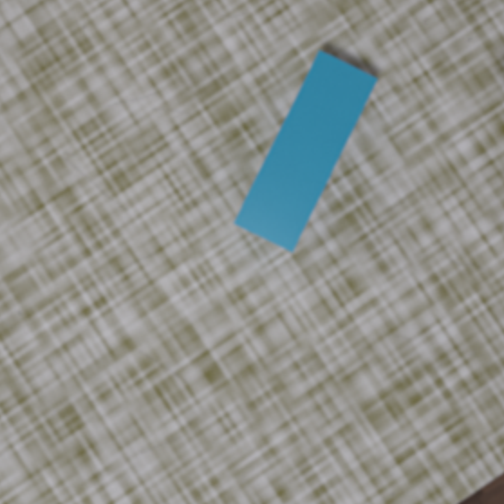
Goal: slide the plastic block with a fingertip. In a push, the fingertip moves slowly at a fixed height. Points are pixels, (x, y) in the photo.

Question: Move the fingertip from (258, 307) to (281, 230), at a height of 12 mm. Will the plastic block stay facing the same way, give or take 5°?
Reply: Yes.
